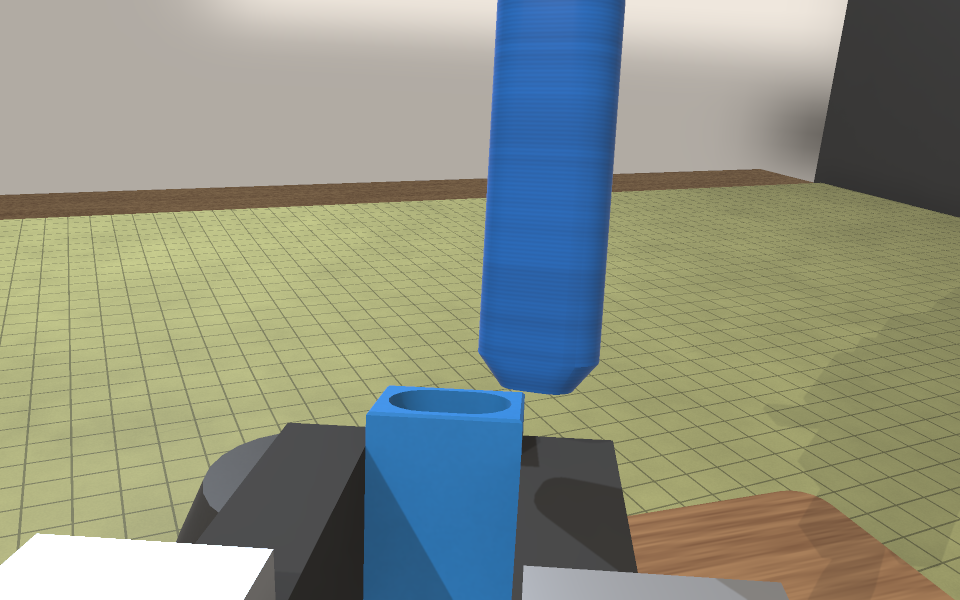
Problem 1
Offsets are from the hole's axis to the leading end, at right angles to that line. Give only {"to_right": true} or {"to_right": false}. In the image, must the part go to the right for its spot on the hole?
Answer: {"to_right": false}
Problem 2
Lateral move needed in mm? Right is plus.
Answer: -11 mm
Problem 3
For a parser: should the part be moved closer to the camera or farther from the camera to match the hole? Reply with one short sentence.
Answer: It should be moved farther from the camera.
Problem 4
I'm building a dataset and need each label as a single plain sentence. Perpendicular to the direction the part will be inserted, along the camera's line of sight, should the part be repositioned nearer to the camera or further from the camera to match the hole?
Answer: It should be repositioned further from the camera.
